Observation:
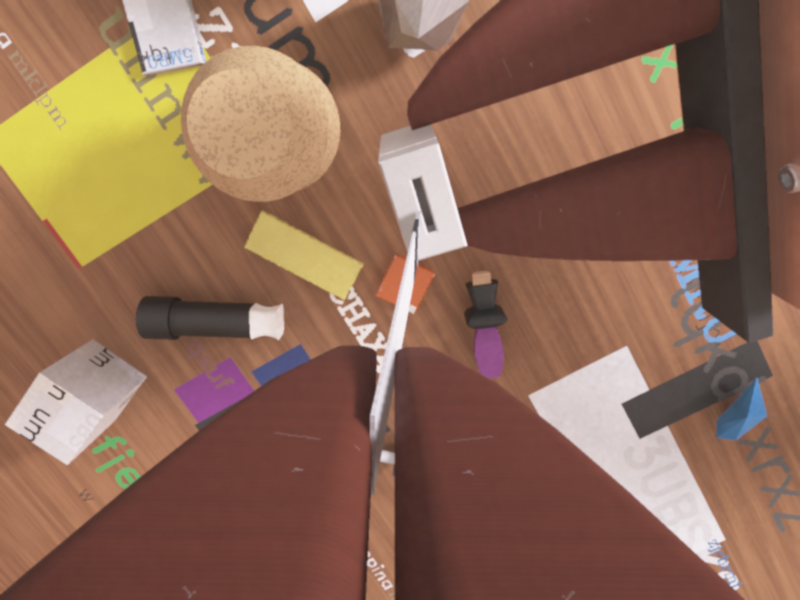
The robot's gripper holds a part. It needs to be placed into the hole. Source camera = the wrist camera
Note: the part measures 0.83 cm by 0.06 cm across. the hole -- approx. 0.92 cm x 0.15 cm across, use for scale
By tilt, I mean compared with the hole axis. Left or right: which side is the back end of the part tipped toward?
Left
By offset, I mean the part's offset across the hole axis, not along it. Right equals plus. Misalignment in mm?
-2 mm
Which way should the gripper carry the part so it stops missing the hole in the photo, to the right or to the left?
It should carry it to the right.
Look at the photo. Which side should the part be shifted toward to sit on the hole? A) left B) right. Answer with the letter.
B
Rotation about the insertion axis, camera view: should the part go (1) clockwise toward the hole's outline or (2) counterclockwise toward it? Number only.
2
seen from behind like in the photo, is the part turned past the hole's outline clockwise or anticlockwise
clockwise
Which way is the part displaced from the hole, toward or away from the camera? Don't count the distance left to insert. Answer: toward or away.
away
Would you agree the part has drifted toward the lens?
No
